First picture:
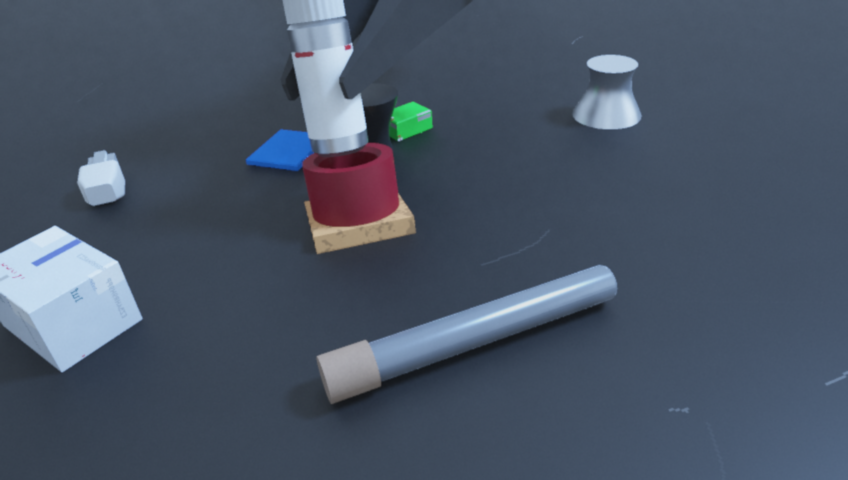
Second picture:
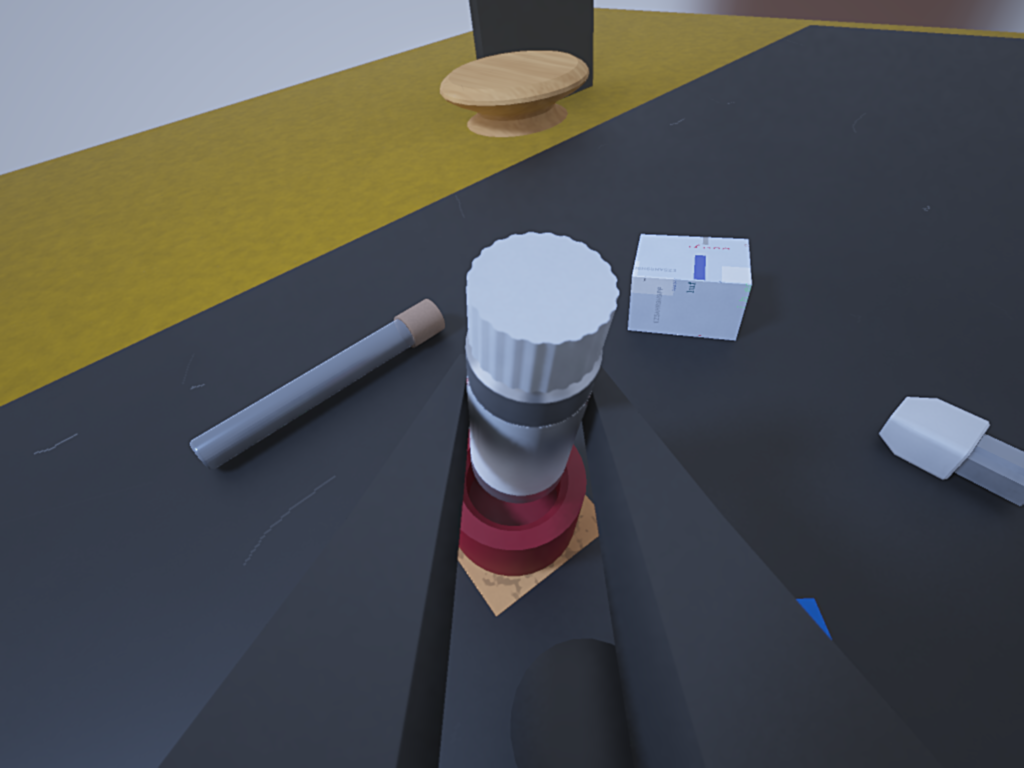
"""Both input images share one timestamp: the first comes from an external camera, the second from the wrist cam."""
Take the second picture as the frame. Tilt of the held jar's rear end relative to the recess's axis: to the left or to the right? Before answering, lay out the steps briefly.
Leading end at (517, 461)
50 mm back along its center line: (535, 334)
If it were straight, that would be at (520, 322)
The difference has a component of 14.7 px to the right
At about 6.18 px/mm, that's 14.7 / 6.18 = 2.4 mm
Its rear end leans asin(2.4 / 50) = 3° that way, so its leading end points to the left
Answer: right
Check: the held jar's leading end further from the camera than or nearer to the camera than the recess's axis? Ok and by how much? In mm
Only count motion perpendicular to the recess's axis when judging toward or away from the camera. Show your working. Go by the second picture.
The second picture: leading end at (517, 461), recess at (513, 476)
The first picture: leading end at (340, 150), recess at (347, 156)
Let g be the gap along the axis, d the offset away from the second picture's camera, and s the offset to the right in the second picture
s ≈ 1.1 mm
In the second picture it looks 3.6 mm out along the axis: 0.42 g + 0.91 d - 0.01 s = 3.6
In the first picture it looks 2.9 mm out along the axis: 0.96 g - 0.25 d + 0.15 s = 2.9
Solving: g = 3.5 mm, d = 2.4 mm
Answer: further, 2.4 mm
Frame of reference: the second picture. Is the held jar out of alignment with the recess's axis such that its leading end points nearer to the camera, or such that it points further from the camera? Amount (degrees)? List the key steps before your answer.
If it were straight, the held jar would be seen about 27° from end-on
It's seen about 24° from end-on
Its rear end leans 27 - 24 = 3° nearer to the camera, so its leading end points further from the camera
Answer: further, 3°
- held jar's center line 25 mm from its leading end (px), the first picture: (329, 86)
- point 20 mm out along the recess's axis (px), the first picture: (339, 107)
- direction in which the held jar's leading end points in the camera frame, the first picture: [0.13, 0.92, 0.37]
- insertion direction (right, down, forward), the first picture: [0.11, 0.90, 0.43]
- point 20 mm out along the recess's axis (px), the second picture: (513, 436)
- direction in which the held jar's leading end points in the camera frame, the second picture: [-0.05, 0.54, 0.84]
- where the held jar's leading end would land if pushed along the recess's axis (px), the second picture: (517, 467)
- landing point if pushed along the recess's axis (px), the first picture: (342, 158)
